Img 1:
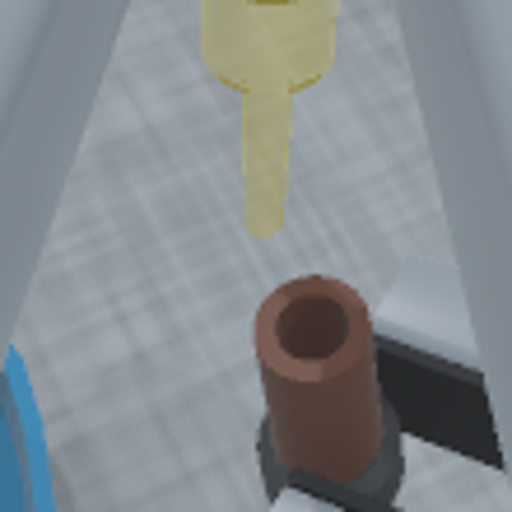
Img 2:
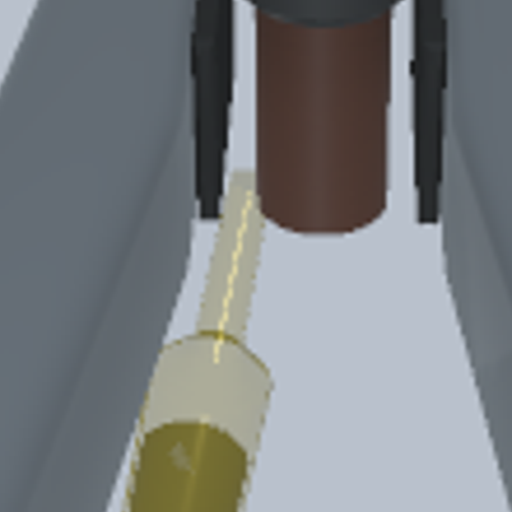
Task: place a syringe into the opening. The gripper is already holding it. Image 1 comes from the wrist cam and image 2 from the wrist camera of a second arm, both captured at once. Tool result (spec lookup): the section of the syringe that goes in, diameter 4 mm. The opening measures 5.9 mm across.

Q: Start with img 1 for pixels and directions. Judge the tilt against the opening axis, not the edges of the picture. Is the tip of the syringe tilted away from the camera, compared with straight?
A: No
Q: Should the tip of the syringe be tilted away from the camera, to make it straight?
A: Yes
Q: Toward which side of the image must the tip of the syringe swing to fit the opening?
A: Right
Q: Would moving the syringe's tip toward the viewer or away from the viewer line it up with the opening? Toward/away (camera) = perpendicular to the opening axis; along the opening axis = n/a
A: Toward
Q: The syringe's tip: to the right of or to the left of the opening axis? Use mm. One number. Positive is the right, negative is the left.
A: -2.5
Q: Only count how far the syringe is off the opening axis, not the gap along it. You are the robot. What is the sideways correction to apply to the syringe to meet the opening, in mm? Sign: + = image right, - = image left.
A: +2.5 mm
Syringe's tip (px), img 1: (263, 221)
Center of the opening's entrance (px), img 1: (312, 327)
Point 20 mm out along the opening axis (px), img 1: (289, 178)
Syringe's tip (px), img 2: (251, 180)
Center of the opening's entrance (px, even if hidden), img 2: (322, 199)
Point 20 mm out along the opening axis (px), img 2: (320, 415)
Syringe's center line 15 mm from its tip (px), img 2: (218, 338)
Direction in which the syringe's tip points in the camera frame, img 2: [0.20, -0.87, -0.46]
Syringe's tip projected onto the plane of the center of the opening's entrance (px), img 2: (251, 147)
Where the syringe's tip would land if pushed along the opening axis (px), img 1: (267, 242)
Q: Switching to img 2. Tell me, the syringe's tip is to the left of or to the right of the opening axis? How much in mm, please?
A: 5.2 mm left
